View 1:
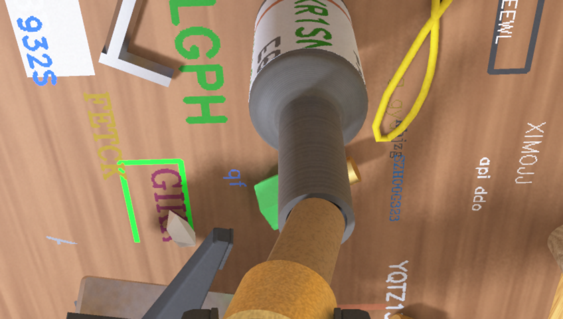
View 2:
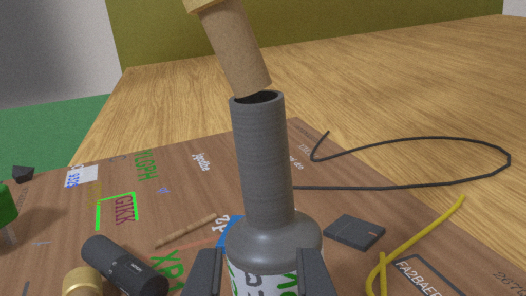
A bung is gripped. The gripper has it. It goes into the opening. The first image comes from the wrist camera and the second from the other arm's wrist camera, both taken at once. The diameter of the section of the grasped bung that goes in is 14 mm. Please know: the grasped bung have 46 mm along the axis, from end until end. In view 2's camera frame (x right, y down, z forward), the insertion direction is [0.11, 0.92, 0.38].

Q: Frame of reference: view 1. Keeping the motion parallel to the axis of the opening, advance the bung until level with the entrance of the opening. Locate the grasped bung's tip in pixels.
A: (316, 216)
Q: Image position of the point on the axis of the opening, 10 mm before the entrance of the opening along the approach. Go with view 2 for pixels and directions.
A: (252, 67)
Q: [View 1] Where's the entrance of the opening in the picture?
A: (316, 223)
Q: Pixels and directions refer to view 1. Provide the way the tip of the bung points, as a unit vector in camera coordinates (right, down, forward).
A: [0.24, -0.43, 0.87]
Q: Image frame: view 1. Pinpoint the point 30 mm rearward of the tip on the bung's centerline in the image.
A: (287, 302)
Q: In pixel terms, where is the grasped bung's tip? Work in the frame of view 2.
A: (253, 89)
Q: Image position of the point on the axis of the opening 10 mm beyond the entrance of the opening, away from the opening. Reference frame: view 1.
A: (318, 252)
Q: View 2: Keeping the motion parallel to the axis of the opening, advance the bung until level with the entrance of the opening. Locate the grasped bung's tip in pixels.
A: (254, 95)
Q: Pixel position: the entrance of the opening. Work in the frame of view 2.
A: (256, 97)
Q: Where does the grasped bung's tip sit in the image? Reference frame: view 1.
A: (317, 222)
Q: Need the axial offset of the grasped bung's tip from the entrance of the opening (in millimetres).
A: 2 mm
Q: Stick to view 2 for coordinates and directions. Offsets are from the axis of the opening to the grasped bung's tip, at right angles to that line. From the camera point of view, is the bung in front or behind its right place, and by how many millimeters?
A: Behind, 2 mm
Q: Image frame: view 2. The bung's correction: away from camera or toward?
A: Toward the camera.
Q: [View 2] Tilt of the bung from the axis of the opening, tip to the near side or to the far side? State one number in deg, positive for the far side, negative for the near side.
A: -5
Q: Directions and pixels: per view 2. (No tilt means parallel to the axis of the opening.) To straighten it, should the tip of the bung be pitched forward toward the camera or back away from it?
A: The tip should be pitched back away from the camera.
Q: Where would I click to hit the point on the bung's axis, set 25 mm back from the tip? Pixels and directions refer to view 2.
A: (223, 16)
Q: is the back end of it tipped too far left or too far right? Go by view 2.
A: left
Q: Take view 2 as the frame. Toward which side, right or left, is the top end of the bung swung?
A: left
